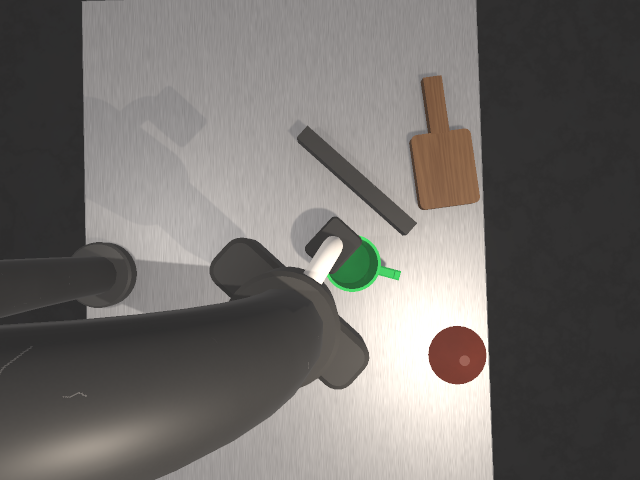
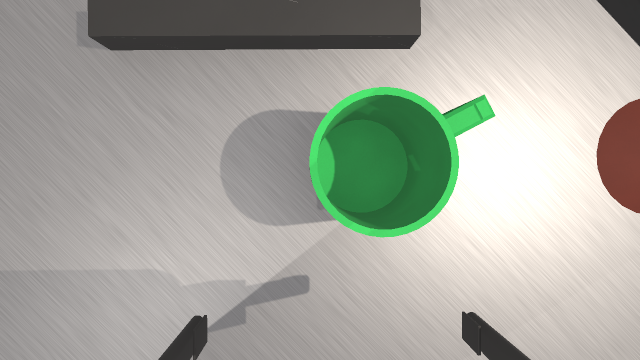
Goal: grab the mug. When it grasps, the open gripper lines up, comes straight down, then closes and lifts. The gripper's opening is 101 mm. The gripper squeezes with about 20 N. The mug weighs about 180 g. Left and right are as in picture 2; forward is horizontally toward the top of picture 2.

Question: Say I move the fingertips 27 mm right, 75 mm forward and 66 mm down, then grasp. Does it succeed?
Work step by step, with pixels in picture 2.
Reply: Open fingertips: [285, 148] and [465, 147]
Their height above the table: 45 mm
Way in: clear.
The fingers overlap it by 42 mm from their tips.
Width at the pads: 66 mm
Once gripped, the pads press on it head-on.
Weight: about 180 g
Center of mass: [378, 159], 8 mm horizontally from the middle of where it's gripped
The pads can hold that.
Answer: Yes.

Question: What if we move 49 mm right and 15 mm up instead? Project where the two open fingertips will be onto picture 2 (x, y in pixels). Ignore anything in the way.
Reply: [332, 343] and [609, 339]

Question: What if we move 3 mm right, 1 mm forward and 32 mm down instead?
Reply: [231, 300] and [443, 298]

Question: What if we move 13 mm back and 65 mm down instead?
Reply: [237, 306] and [418, 304]
